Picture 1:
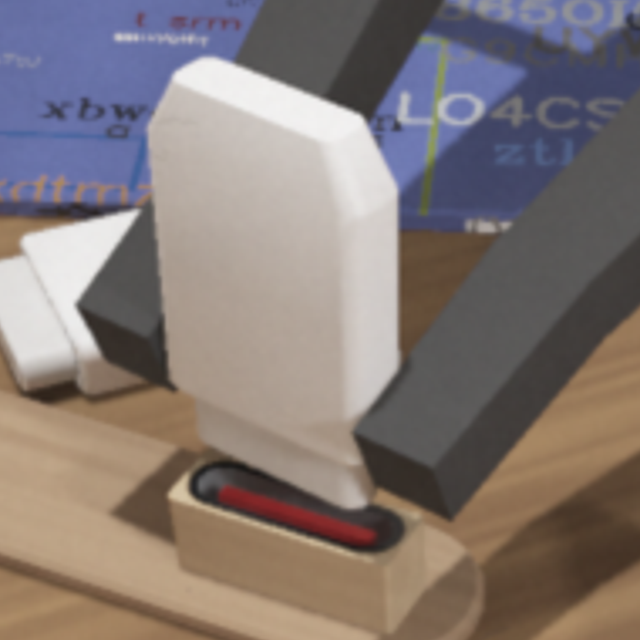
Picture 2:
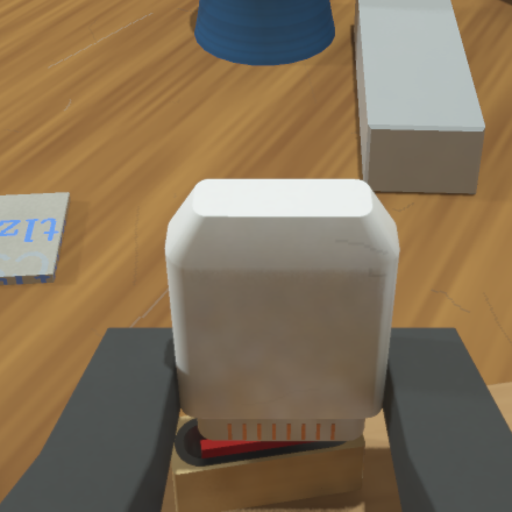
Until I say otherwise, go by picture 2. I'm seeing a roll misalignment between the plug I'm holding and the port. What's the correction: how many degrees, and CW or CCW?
10° CCW

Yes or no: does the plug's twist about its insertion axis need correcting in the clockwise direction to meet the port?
No

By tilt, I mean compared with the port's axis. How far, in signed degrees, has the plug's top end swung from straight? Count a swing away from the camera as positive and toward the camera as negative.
-4°

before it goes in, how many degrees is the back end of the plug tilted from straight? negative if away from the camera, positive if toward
+4°

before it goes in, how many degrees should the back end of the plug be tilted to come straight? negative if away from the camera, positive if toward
-4°

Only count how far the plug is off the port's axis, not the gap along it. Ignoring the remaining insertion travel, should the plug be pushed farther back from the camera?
Yes.

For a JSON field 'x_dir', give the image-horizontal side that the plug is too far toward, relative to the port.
right

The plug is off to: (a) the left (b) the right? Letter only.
b
